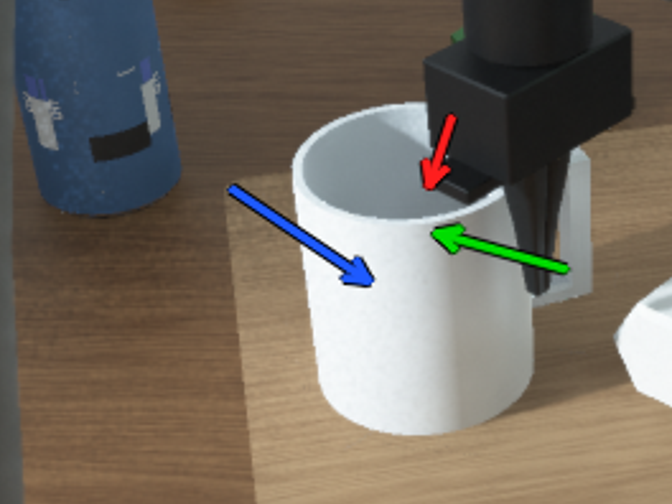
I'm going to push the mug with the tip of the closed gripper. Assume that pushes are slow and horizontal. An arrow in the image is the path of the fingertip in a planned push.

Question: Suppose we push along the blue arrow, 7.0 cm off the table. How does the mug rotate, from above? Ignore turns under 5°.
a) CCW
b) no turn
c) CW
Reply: a
